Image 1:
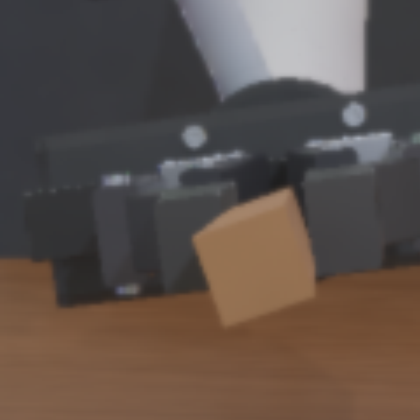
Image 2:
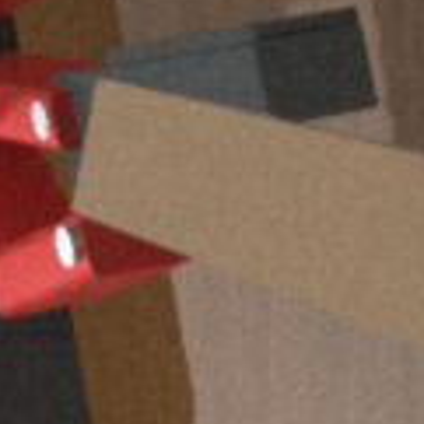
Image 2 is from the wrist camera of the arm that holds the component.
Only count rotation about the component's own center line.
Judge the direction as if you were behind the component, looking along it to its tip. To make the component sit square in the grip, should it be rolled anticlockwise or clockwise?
Anticlockwise
